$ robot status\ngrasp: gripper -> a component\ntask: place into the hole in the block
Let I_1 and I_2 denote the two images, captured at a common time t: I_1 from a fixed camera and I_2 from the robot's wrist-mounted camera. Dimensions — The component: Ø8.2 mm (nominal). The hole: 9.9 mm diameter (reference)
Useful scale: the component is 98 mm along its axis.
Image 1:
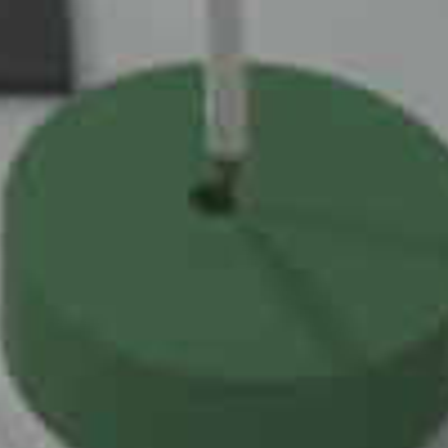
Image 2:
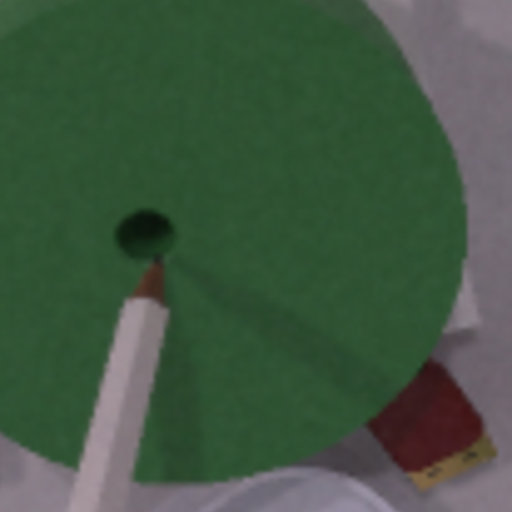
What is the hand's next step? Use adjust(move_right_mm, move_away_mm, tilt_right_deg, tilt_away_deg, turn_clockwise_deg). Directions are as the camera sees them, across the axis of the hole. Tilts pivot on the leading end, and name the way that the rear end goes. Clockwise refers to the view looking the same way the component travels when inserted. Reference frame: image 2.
adjust(-2.3, -2.4, 8, -8, 0)
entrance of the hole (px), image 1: [214, 196]
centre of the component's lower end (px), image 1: [229, 197]
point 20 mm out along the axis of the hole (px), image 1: [220, 120]
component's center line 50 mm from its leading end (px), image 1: [223, 32]
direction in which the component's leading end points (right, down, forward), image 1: [0.07, 0.70, 0.71]
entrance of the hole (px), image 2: [146, 238]
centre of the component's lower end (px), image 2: [159, 254]
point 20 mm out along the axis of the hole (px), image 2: [145, 298]
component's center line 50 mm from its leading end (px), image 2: [107, 466]
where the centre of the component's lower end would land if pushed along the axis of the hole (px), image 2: [159, 251]
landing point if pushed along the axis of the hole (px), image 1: [229, 202]
